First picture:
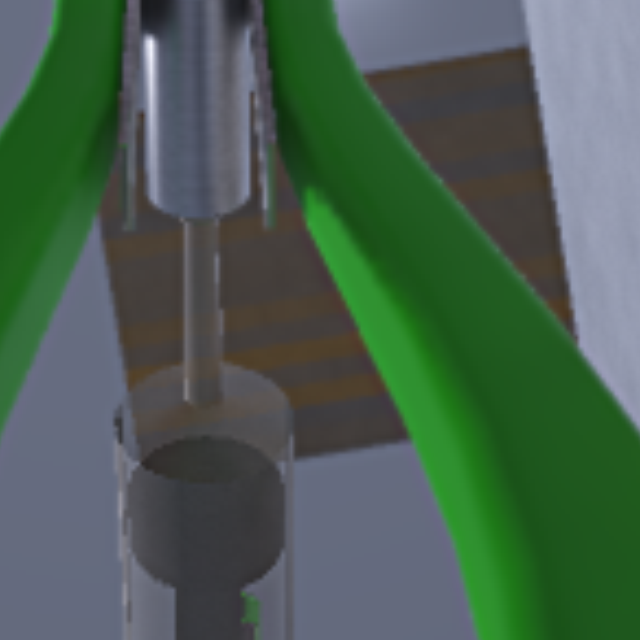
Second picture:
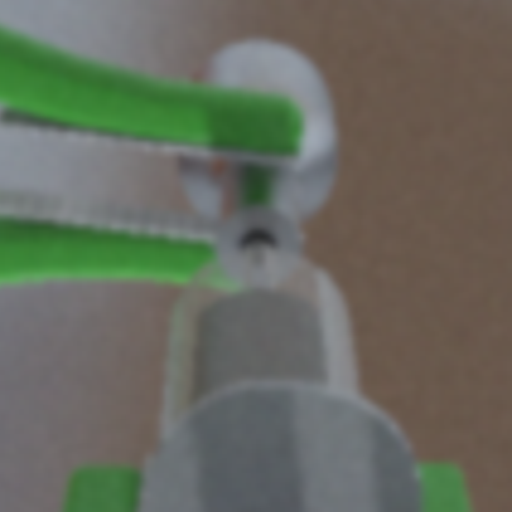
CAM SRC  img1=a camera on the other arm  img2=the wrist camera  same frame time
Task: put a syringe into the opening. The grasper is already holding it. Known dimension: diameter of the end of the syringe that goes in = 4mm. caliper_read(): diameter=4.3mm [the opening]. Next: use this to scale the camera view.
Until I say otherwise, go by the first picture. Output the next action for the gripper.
It's lined up and straight, so push it straight in.

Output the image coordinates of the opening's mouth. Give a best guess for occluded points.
x=198, y=189

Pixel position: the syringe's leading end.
x=199, y=215

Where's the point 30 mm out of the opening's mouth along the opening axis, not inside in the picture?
x=204, y=439

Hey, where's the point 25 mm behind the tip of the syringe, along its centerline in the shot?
x=204, y=422

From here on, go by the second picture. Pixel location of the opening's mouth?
x=258, y=247

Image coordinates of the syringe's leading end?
x=258, y=255

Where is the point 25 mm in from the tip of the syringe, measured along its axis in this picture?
x=260, y=335

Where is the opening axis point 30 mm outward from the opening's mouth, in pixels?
x=259, y=344

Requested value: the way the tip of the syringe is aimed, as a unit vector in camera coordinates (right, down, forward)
[0.01, -0.42, 0.91]

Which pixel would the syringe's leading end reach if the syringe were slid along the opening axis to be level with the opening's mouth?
x=258, y=247

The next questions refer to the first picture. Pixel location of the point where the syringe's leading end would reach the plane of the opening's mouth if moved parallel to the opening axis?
x=199, y=189
